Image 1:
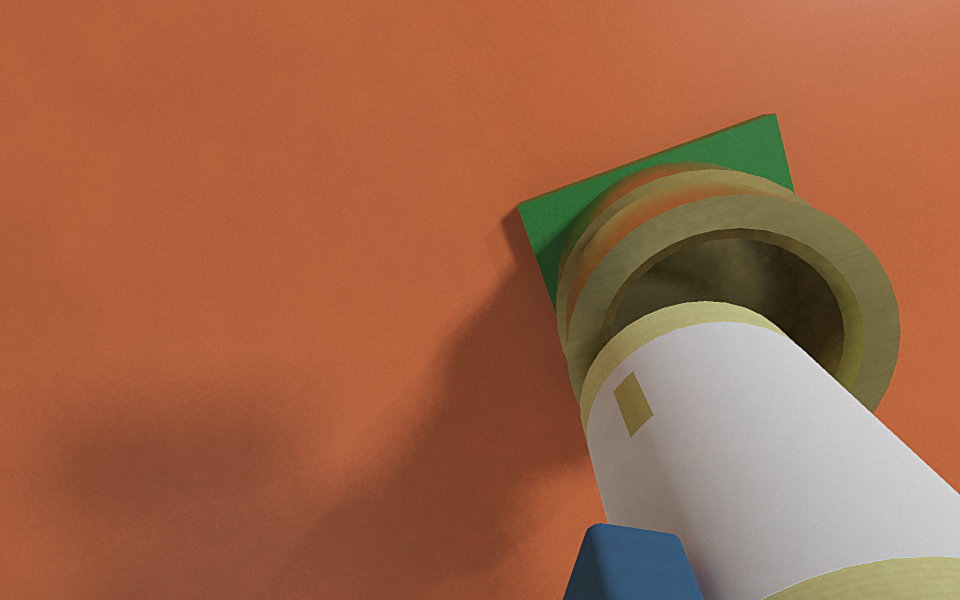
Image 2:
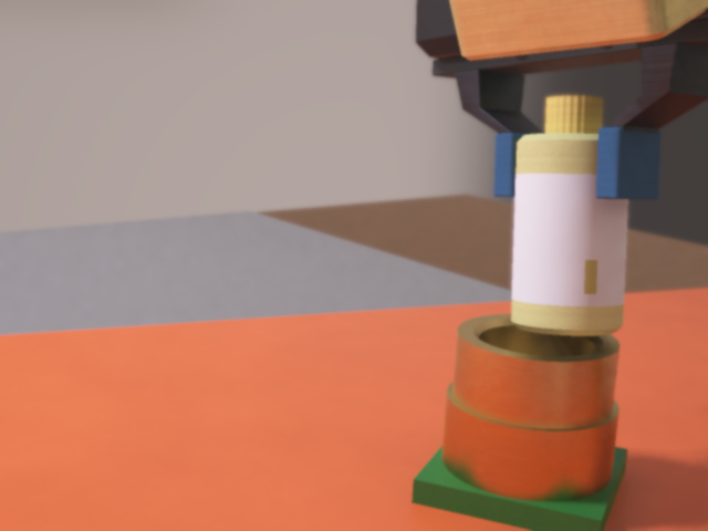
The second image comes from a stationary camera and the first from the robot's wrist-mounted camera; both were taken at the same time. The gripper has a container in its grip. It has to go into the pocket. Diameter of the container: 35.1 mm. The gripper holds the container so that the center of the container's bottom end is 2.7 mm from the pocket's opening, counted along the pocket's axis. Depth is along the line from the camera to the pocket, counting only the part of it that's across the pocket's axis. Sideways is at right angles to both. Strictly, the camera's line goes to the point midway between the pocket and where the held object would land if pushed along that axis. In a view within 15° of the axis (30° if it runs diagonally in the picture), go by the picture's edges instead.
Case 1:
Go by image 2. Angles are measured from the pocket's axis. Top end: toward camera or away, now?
away
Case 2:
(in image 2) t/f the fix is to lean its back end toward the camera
true
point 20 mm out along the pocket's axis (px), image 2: (543, 275)
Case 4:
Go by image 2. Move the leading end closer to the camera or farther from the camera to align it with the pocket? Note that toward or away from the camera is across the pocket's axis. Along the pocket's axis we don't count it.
closer
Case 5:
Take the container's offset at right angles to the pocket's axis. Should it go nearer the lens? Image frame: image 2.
Yes
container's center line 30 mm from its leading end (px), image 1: (768, 535)
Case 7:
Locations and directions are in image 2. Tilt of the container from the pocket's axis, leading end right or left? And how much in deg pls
right, 3 degrees
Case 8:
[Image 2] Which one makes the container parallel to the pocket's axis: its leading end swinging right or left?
left
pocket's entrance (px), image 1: (725, 353)
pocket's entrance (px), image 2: (537, 336)
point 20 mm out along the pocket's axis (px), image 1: (767, 411)
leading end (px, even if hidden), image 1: (685, 394)
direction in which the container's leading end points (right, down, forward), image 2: [-0.02, 1.00, 0.07]
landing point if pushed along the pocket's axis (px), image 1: (682, 387)
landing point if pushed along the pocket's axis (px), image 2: (565, 336)
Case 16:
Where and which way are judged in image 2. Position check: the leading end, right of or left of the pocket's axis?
right
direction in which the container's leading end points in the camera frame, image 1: [0.01, -0.39, 0.92]
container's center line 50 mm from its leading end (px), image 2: (571, 172)
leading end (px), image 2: (566, 328)
